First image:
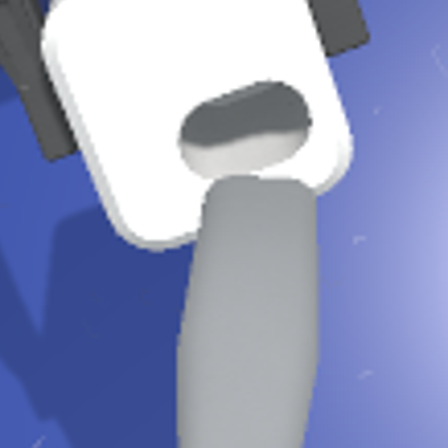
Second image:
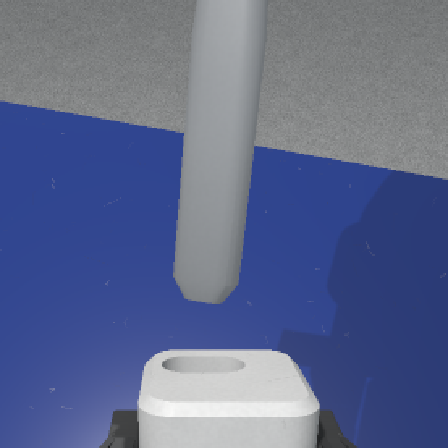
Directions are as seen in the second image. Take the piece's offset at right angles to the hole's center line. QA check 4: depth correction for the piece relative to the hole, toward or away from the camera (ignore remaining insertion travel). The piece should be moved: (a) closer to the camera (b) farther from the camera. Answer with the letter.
a
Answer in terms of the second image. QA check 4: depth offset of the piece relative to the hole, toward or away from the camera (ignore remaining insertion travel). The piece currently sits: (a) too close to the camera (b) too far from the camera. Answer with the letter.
b
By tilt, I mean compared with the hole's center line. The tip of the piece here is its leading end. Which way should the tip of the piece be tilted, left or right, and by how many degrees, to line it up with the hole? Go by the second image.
Right, 4.7 degrees
